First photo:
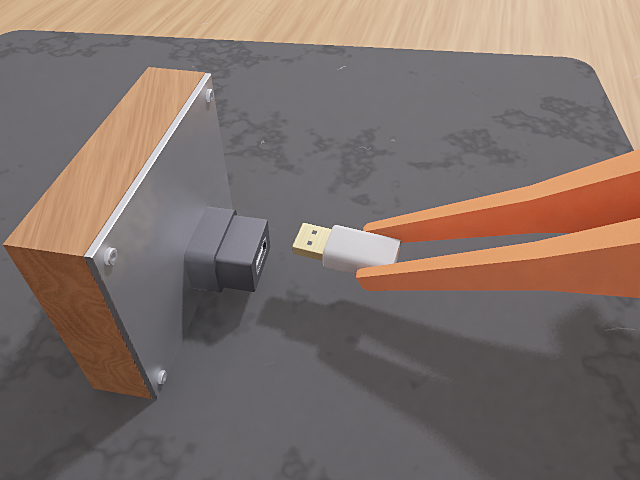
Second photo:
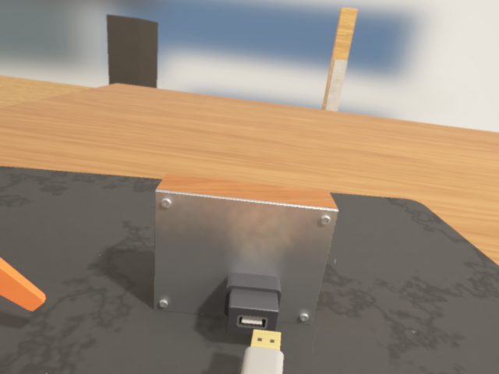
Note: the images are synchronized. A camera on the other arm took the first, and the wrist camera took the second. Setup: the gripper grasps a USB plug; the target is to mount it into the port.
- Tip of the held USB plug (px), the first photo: (297, 237)
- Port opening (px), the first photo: (261, 255)
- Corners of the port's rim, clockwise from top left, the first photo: (265, 238), (266, 248), (257, 272), (256, 263)
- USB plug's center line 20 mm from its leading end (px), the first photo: (349, 250)
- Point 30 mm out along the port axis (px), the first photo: (340, 266)
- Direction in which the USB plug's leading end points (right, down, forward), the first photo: [-0.95, -0.23, 0.22]
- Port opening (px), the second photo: (252, 322)
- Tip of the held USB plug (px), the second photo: (267, 334)
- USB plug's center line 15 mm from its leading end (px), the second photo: (263, 362)
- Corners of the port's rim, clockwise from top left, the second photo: (239, 316), (266, 319), (264, 327), (238, 325)
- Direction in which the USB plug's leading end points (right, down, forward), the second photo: [0.14, -0.36, 0.92]
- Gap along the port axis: 12.9 mm
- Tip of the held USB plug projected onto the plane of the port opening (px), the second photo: (266, 313)
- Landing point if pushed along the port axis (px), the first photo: (264, 233)
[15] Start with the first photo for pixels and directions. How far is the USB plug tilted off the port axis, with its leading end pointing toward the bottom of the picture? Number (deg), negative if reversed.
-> -6
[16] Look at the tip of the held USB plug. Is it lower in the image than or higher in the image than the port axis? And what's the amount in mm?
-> 8.4 mm higher
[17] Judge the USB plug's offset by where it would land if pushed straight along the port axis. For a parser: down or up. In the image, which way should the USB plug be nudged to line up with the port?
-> down
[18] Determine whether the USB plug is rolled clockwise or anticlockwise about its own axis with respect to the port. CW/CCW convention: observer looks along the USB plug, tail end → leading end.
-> Anticlockwise
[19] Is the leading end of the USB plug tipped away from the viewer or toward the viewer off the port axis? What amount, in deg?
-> 5 deg away
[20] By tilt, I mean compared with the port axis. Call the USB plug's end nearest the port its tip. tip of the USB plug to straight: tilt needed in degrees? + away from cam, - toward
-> -5°
